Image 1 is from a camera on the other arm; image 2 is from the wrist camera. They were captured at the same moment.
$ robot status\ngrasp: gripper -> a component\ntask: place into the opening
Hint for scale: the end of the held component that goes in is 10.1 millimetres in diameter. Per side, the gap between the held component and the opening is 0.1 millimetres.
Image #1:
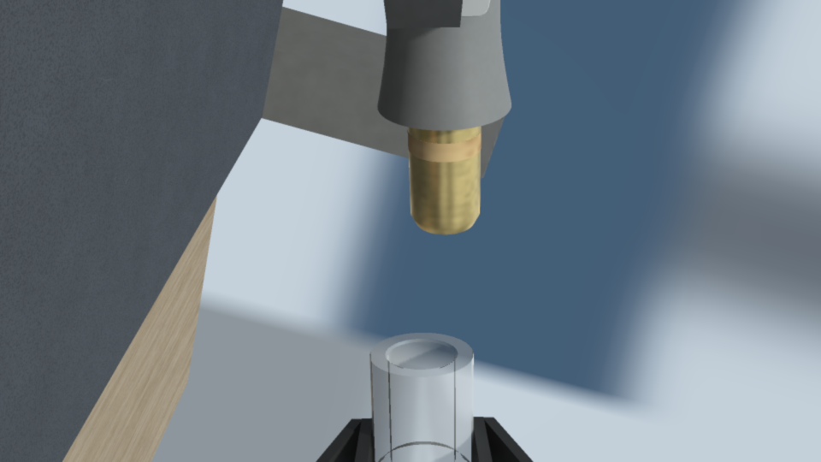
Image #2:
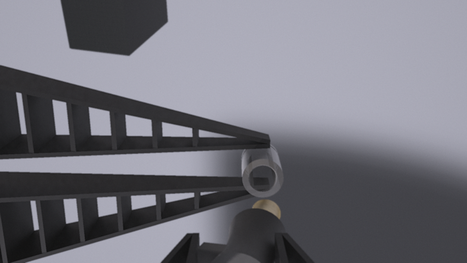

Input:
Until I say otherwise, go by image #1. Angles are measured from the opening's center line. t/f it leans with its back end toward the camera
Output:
true
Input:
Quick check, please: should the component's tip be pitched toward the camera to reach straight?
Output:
Yes
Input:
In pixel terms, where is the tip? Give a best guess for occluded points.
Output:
(445, 220)
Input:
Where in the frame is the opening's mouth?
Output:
(421, 353)
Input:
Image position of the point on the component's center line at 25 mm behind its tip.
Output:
(443, 53)
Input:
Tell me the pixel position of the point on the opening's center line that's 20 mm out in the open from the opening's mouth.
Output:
(419, 227)
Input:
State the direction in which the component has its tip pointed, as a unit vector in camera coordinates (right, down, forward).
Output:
[0.03, 0.87, 0.49]
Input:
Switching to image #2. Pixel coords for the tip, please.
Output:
(266, 211)
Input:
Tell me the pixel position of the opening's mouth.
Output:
(262, 178)
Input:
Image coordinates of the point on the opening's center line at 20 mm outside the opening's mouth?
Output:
(265, 199)
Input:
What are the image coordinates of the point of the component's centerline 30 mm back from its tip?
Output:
(249, 254)
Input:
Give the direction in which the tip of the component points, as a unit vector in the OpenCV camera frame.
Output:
[0.23, -0.26, 0.94]
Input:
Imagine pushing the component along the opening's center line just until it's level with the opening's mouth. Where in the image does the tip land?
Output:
(263, 187)
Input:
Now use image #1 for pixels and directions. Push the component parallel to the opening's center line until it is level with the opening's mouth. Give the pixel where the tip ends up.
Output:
(446, 352)
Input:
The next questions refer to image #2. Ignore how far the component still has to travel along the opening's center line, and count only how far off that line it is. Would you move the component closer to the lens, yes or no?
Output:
Yes
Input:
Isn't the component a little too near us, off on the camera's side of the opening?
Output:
No
